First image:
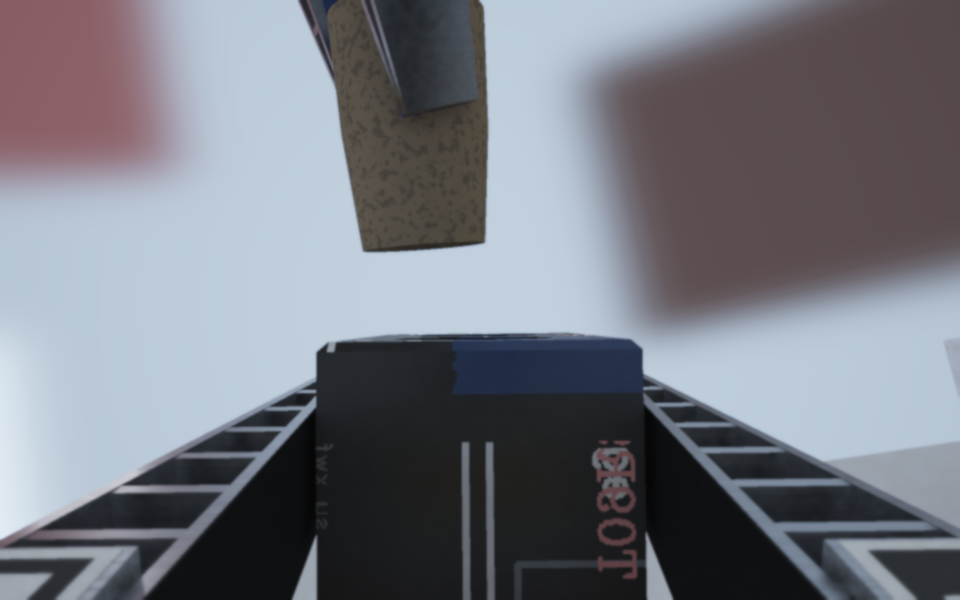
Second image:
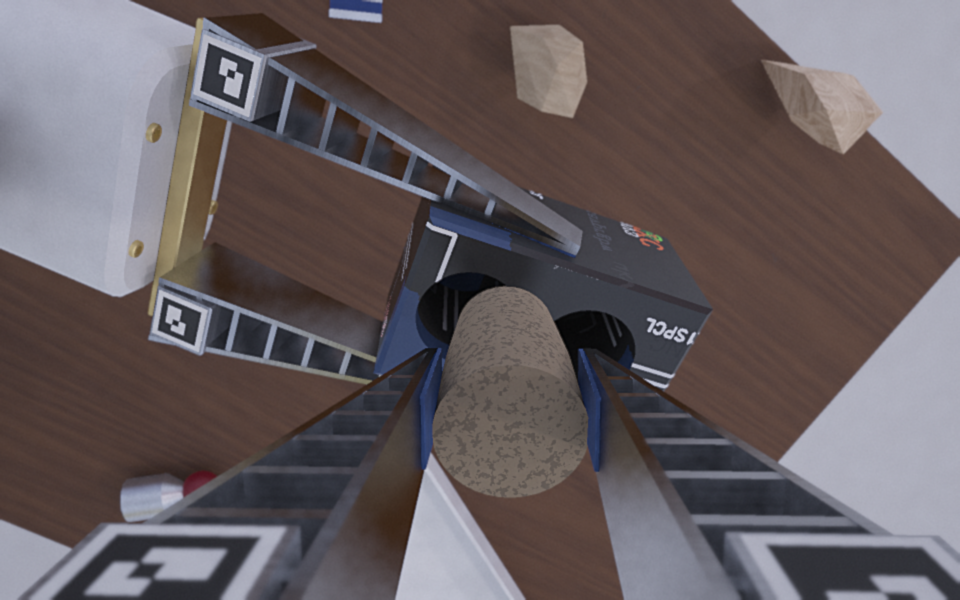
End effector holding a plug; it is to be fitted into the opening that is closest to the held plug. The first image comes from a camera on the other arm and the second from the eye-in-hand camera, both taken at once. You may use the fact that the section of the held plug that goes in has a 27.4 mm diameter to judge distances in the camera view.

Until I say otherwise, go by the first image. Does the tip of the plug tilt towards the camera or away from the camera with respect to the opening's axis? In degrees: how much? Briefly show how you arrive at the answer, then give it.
Tip at x=424, y=247
20 mm back along its center line: x=416, y=140
If it were straight, that would be at x=423, y=141
The difference has a component of 1.6 px towards the camera
At about 1.39 px/mm, that's 1.6 / 1.39 = 1.2 mm
Its back end leans asin(1.2 / 20) = 3° that way, so its tip points away from the camera
Final answer: away, 3 degrees
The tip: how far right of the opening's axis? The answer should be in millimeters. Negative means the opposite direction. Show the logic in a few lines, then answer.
Tip at x=424, y=247, opening at x=474, y=338
Gap along the axis ≈ 17.0 mm
Pushed straight in, it lands at x=425, y=338
Its miss has a component of 49.1 px left
Scale that way ≈ 5.47 px/mm
Offset = 49.1 / 5.47 = 9.0 mm
Final answer: -9.0
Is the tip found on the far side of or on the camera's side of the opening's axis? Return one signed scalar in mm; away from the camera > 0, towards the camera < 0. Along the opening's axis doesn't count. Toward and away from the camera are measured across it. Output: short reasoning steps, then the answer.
The first image: tip at x=424, y=247, opening at x=474, y=338
The second image: tip at x=505, y=330, opening at x=468, y=319
Let g be the gap along the axis, d the offset away from the first image's camera, and s the offset to the right in the first image
s ≈ -9.0 mm
In the first image it looks 17.2 mm out along the axis: 1.0 g + 0.02 d = 17.2
In the second image it looks 8.7 mm across the axis (right is positive): 0.95 d - 0.32 s = 8.7
Solving: g = 17.1 mm, d = 6.1 mm
Final answer: +6.1
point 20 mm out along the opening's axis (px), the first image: x=473, y=226
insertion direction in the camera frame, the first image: [0.01, 1.00, -0.03]
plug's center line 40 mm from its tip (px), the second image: x=510, y=425
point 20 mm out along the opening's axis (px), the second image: x=469, y=361
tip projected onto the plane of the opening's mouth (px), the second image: x=501, y=297
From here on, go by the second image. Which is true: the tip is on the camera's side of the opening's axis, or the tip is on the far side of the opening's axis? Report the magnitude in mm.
camera's side, 6.1 mm
